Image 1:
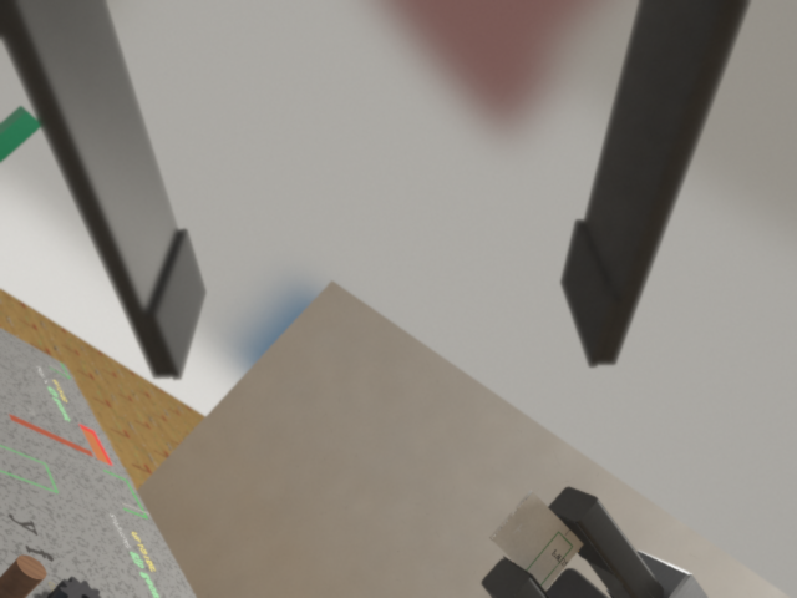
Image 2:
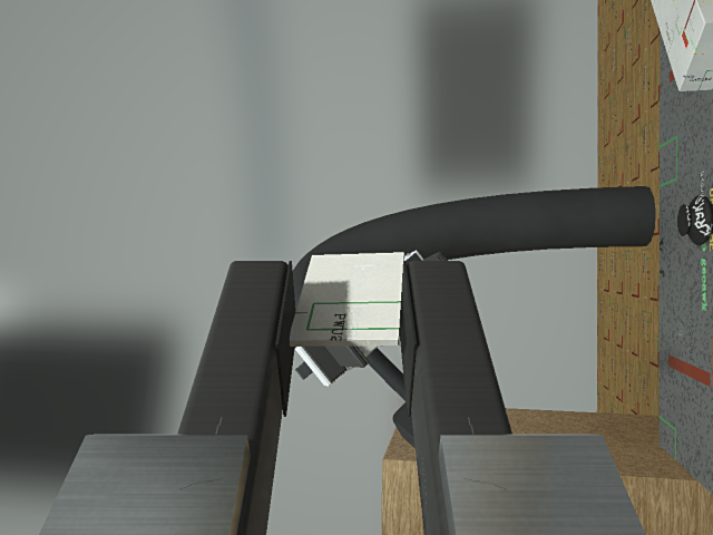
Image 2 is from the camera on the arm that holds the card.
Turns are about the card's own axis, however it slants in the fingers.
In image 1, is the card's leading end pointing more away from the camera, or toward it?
Toward
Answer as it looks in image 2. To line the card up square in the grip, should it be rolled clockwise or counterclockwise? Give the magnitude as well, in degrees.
7° clockwise
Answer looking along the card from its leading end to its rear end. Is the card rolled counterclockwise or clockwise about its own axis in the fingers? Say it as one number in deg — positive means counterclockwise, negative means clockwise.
-7
